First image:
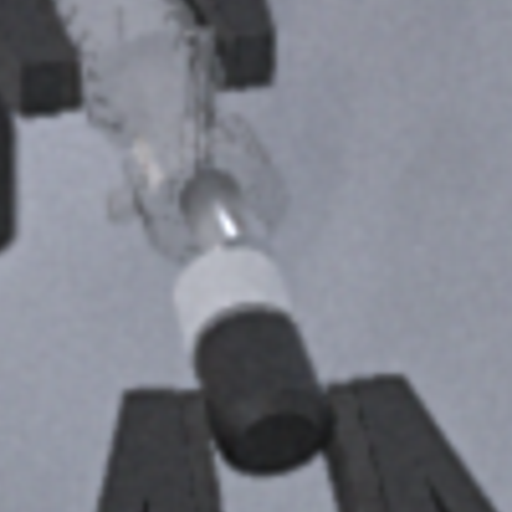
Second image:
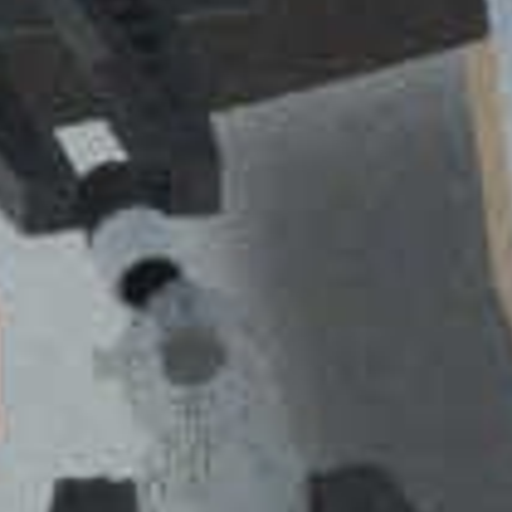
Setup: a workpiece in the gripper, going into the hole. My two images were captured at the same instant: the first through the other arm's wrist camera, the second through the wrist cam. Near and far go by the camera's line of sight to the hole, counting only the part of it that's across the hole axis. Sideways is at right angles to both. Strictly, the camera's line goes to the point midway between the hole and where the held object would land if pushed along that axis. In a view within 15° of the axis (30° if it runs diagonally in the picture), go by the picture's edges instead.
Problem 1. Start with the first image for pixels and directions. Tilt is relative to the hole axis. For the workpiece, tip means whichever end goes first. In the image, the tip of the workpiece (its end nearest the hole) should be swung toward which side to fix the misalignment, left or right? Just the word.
left

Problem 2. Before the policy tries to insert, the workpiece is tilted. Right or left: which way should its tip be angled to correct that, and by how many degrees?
Left, 5 degrees

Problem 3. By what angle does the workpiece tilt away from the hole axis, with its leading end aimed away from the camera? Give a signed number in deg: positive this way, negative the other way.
4

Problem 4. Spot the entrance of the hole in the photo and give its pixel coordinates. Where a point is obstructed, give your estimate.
[226, 288]

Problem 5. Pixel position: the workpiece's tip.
[242, 258]

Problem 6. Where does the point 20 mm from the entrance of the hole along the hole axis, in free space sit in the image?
[191, 180]

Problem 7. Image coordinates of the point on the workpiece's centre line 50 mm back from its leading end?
[116, 16]

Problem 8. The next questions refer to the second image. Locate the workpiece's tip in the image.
[181, 302]

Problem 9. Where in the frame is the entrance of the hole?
[151, 284]

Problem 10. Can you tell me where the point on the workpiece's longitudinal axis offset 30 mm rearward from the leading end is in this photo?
[213, 469]

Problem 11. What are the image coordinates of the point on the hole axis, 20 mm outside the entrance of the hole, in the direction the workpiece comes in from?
[191, 377]

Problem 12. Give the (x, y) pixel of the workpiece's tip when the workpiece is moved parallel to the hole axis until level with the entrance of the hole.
[172, 282]

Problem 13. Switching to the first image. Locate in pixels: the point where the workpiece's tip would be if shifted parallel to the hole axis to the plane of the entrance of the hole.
[251, 285]
